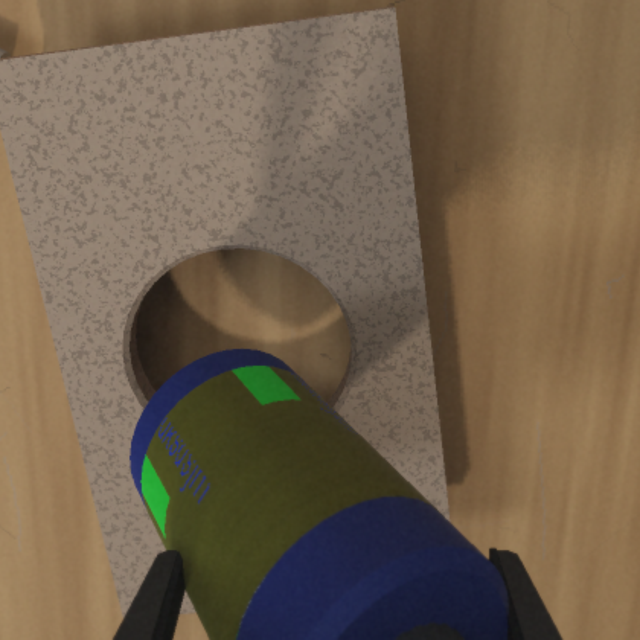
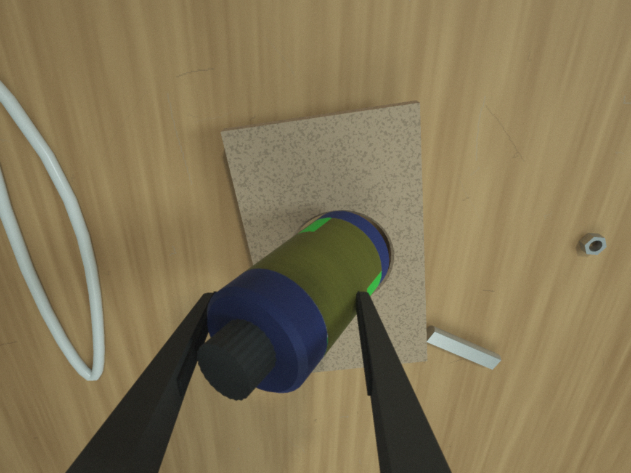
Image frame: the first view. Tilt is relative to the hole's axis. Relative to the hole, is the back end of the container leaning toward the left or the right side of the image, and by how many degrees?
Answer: Toward the right side, 28 degrees
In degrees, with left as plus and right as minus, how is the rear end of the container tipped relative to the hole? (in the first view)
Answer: -28°
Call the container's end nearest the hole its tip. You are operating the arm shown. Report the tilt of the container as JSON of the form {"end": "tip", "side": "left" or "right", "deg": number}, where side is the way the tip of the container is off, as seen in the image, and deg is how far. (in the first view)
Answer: {"end": "tip", "side": "left", "deg": 28}
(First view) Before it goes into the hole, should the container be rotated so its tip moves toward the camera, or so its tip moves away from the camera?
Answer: It should be rotated so its tip moves toward the camera.
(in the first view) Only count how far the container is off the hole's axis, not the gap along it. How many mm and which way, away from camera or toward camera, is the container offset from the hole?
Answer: 11.2 mm away from the camera.
